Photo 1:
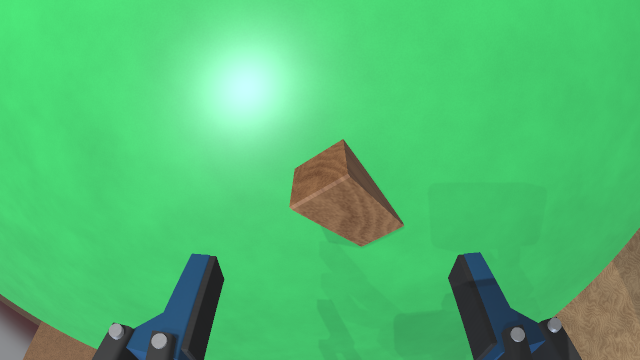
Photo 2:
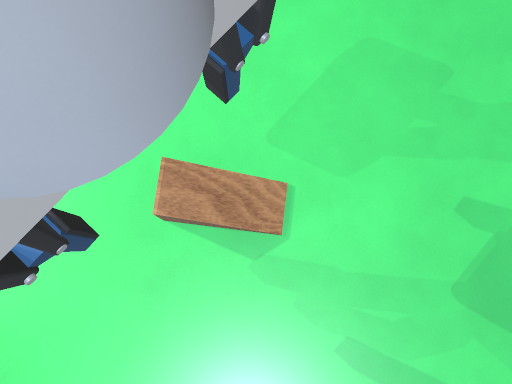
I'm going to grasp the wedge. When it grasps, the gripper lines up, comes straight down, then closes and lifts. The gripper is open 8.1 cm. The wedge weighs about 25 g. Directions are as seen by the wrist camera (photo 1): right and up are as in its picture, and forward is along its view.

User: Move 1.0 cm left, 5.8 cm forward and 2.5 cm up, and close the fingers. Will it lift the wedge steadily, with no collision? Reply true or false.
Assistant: true

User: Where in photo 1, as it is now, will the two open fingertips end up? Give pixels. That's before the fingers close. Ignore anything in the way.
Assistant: [235, 189] and [389, 189]

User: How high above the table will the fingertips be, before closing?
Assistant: 1.3 cm

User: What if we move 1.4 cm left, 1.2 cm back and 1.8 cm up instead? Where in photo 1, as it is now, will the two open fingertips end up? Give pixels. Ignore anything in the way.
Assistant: [165, 220] and [430, 223]

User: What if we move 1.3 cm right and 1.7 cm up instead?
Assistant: [255, 221] and [486, 218]
